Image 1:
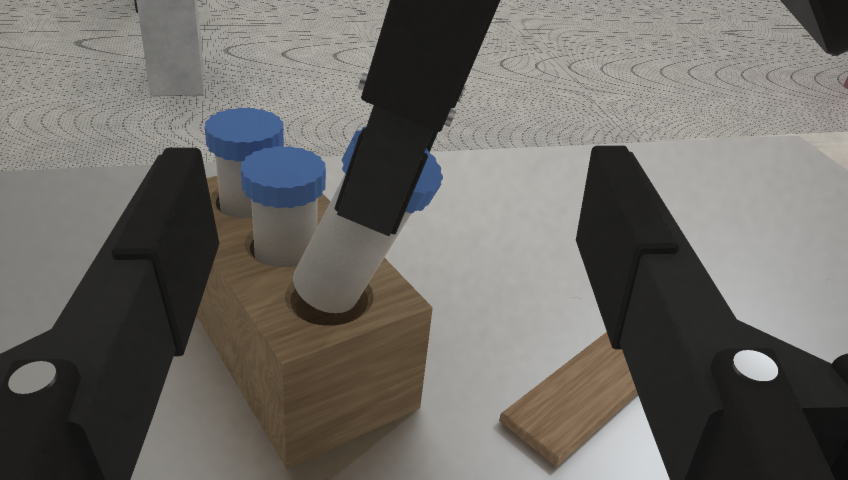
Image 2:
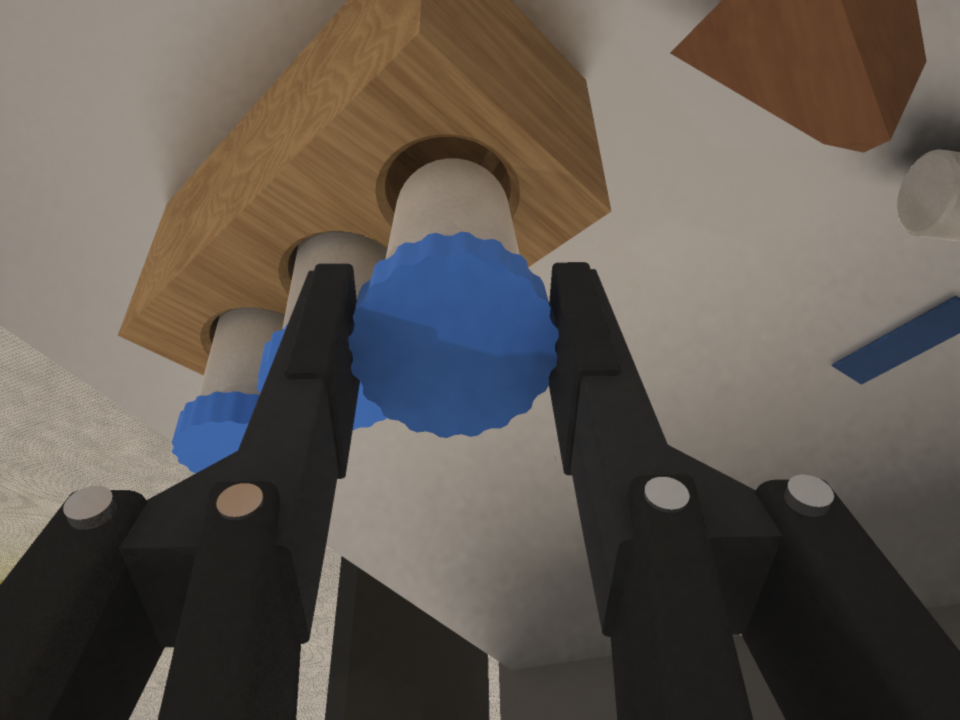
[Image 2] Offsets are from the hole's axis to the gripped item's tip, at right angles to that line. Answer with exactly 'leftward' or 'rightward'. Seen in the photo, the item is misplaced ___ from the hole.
rightward
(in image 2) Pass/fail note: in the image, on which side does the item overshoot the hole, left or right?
Right
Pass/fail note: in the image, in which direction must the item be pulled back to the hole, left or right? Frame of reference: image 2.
Left
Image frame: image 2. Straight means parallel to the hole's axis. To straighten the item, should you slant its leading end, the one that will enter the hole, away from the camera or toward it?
toward
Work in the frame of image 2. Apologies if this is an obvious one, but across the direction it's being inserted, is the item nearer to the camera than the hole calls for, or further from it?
further
